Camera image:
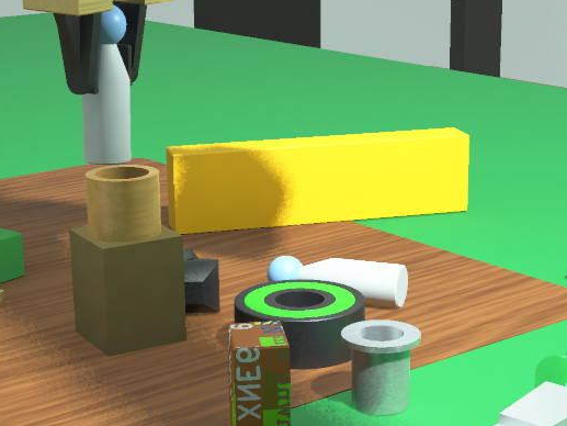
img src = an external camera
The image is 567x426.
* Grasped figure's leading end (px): (107, 160)
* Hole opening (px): (122, 172)
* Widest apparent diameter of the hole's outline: 54 px
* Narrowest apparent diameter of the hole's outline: 12 px
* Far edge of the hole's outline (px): (121, 166)
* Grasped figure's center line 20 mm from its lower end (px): (106, 104)
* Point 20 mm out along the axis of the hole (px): (119, 115)
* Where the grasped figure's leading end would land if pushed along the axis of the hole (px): (107, 168)
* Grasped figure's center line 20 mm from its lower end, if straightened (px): (104, 104)

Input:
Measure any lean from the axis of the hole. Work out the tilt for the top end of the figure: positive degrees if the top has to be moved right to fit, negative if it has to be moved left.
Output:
-2°

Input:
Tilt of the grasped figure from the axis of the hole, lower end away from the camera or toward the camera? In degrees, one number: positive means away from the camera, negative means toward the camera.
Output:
-2

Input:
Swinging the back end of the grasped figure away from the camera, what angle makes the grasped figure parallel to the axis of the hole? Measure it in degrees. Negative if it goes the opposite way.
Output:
-2

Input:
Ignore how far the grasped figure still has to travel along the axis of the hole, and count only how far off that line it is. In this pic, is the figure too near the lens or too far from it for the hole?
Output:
Too far

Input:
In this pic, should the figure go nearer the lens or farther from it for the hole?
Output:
Nearer

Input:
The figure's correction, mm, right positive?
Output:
4.9 mm
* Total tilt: 3°
